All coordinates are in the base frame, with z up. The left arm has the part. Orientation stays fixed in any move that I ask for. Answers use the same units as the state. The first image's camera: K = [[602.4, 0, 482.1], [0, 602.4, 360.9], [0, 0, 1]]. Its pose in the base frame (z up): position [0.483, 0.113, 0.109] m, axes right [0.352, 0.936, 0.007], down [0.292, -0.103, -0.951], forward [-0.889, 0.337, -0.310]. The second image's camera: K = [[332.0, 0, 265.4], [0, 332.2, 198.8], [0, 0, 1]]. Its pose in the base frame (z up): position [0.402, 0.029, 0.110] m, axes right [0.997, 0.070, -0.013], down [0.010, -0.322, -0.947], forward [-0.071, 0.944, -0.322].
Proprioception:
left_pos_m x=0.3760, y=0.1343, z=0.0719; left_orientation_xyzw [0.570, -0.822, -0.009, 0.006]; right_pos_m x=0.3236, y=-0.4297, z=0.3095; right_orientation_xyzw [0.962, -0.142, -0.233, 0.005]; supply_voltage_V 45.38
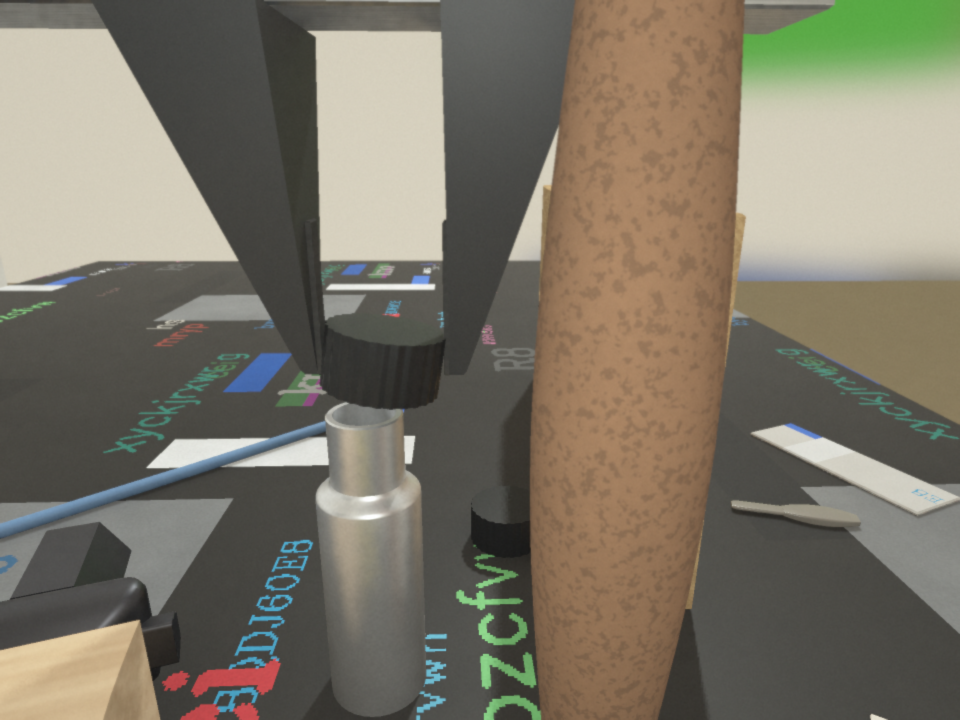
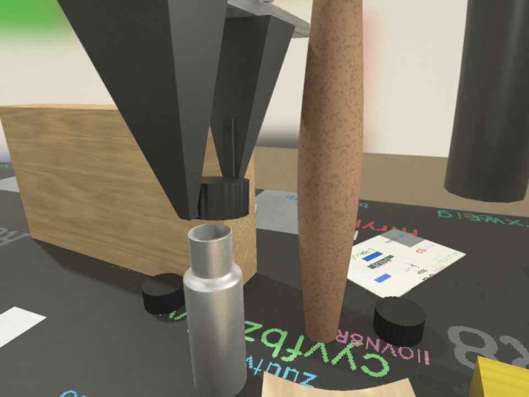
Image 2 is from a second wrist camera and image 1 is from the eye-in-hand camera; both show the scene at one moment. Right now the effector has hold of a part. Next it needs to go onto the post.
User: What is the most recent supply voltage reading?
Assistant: 45.38 V

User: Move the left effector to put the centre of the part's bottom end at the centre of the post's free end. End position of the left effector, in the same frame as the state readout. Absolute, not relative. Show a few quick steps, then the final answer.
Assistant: Now at x=0.3760, y=0.1343, z=0.0719
Move by x=-0.0022, y=-0.0028, z=-0.0056
x: 0.3760 - 0.0022 = 0.3738
y: 0.1343 - 0.0028 = 0.1315
z: 0.0719 - 0.0056 = 0.0663
=> x=0.3738, y=0.1315, z=0.0663
